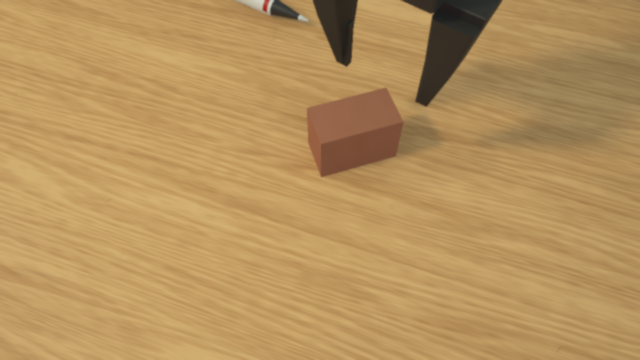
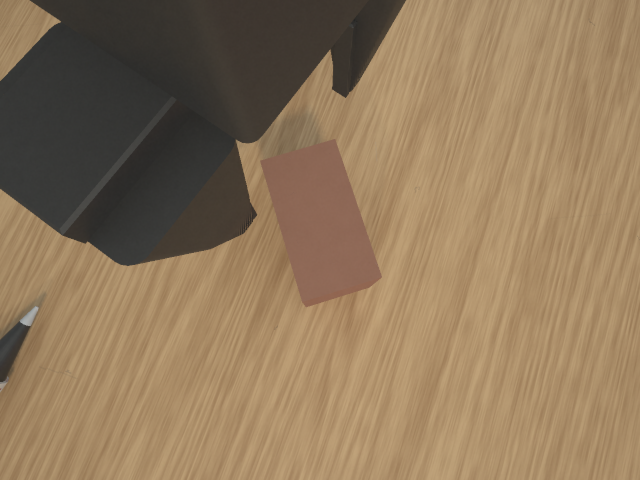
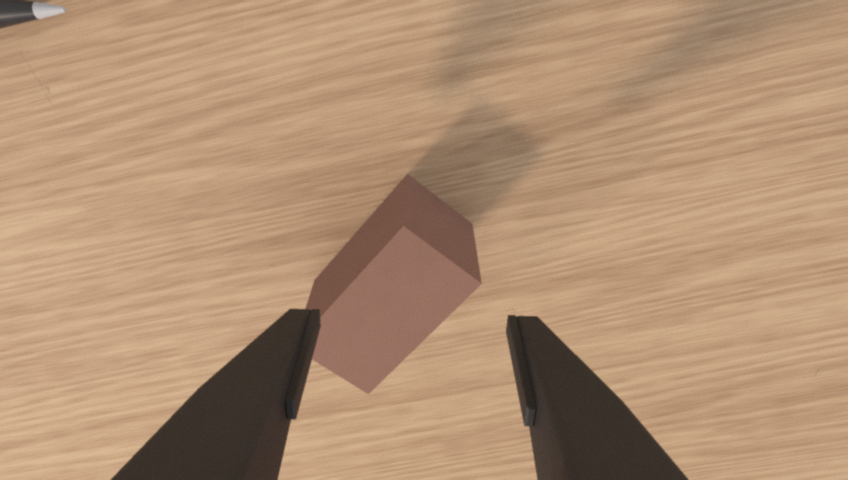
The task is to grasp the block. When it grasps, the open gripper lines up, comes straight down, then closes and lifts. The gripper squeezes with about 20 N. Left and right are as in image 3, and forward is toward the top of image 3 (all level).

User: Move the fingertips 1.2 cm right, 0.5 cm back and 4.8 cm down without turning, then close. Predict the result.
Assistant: A finger hits the block on the way in.

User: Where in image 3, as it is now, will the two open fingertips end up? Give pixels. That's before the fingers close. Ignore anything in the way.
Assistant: (377, 248) and (523, 253)
